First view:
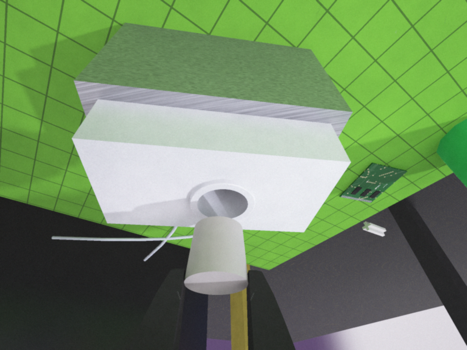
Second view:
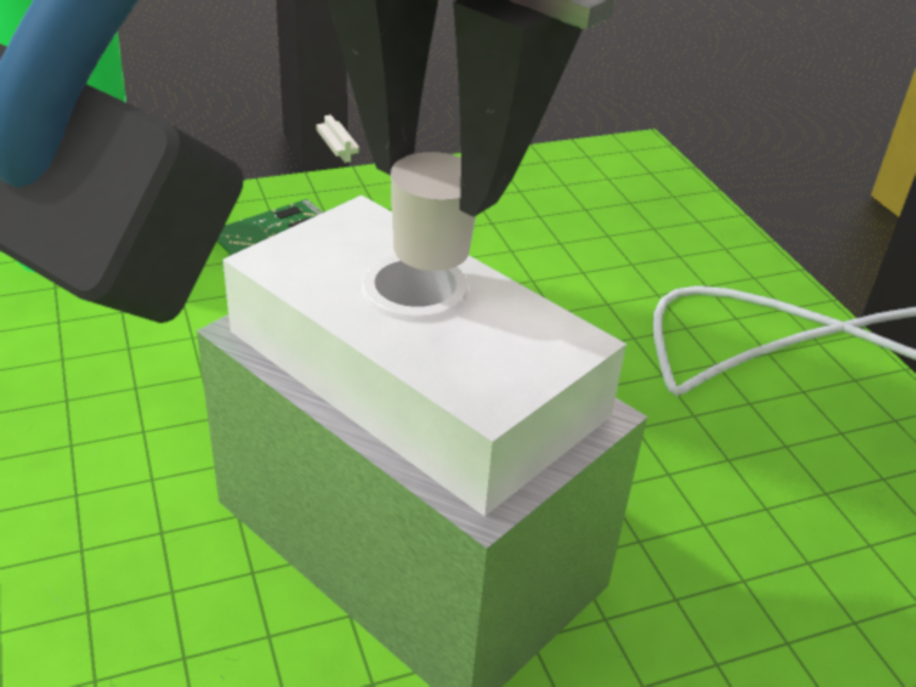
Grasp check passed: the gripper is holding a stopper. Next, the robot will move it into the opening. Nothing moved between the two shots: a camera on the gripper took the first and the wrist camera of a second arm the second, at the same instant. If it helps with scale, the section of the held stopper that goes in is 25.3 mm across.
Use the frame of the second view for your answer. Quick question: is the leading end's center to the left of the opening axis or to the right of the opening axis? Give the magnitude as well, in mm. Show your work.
Leading end at [431, 248], opening at [415, 282]
Gap along the axis ≈ 11.2 mm
Pushed straight in, it lands at [429, 278]
Its miss has a component of 14.1 px right
Scale that way ≈ 3.19 px/mm
Offset = 14.1 / 3.19 = 4.4 mm
Final answer: Right, 4.4 mm
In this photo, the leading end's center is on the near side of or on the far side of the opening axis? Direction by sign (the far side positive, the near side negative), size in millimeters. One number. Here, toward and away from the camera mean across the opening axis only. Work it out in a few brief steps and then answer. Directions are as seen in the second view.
The second view: leading end at [431, 248], opening at [415, 282]
The first view: leading end at [218, 229], opening at [222, 205]
Let g be the gap along the axis, d the offset away from the second view's camera, and s the offset to the right in the second view
s ≈ 4.4 mm
In the second view it looks 10.6 mm out along the axis: 0.82 g + 0.58 d = 10.6
In the first view it looks -2.0 mm across the axis (right is positive): 0.6 d - 0.8 s = -2.0
Solving: g = 11.1 mm, d = 2.5 mm
Final answer: 2.5
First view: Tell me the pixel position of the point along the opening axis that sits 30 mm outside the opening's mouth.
[222, 262]
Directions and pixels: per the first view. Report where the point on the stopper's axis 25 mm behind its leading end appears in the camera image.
[216, 282]
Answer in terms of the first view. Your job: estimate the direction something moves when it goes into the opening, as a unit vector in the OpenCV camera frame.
[-0.03, -0.73, 0.69]
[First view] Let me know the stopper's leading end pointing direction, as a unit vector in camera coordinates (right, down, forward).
[0.00, -0.73, 0.69]
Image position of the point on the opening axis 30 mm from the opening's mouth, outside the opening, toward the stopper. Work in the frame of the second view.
[418, 199]
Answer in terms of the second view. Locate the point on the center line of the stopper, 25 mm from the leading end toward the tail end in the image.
[436, 177]
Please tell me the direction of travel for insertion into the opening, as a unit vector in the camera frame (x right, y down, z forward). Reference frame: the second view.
[-0.05, 0.78, 0.62]
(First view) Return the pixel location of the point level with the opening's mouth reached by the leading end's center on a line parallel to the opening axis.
[218, 210]
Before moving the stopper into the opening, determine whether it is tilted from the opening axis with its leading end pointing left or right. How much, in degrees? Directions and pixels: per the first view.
Right, 2°
